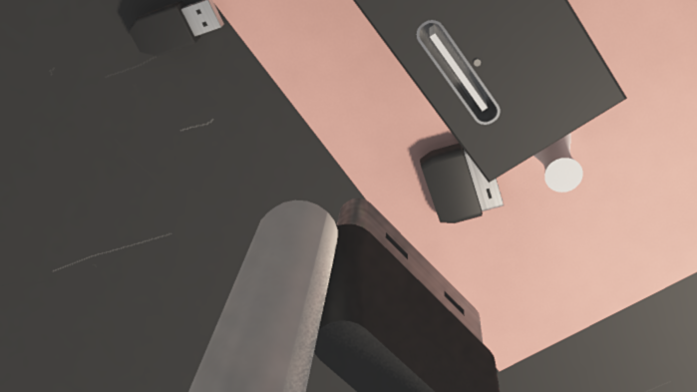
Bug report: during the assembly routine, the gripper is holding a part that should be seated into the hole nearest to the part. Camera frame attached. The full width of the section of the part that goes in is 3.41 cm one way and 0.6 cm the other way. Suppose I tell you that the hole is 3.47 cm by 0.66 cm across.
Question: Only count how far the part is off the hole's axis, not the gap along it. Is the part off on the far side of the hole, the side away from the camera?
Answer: Yes
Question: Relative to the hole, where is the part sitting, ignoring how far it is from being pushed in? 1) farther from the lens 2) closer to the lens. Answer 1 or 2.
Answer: 1
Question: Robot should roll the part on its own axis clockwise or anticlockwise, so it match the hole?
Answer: clockwise
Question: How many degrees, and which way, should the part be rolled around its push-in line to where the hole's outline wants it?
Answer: 5° clockwise.
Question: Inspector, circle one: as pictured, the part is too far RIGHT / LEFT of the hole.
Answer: Left
